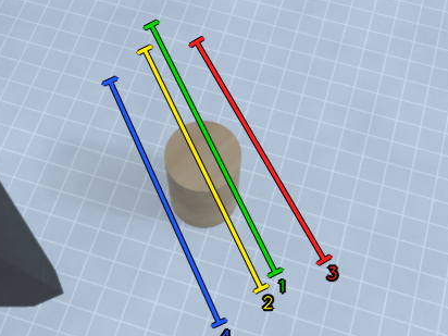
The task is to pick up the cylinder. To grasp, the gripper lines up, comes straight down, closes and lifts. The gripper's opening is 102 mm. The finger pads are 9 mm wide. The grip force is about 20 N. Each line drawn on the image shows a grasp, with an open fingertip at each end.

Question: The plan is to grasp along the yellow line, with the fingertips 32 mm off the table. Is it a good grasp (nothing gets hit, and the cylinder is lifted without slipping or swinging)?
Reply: Yes
